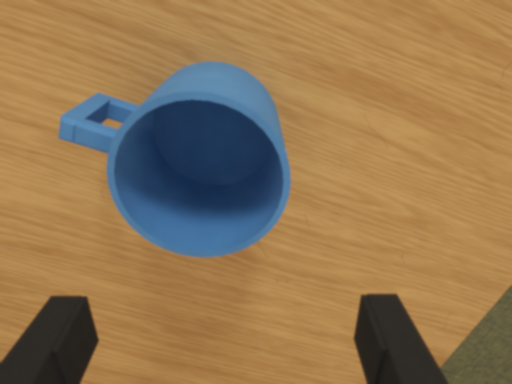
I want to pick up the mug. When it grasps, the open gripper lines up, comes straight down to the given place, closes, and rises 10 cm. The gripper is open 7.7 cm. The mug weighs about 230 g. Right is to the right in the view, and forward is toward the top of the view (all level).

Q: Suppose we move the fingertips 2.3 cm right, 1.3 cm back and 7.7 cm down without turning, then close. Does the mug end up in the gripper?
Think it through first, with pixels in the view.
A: Open fingertips: (203, 218) and (360, 218)
Their height above the table: 8.6 cm
Way in: clear.
Between the pads: nothing. They close 0.3 cm short of it.
Answer: No.
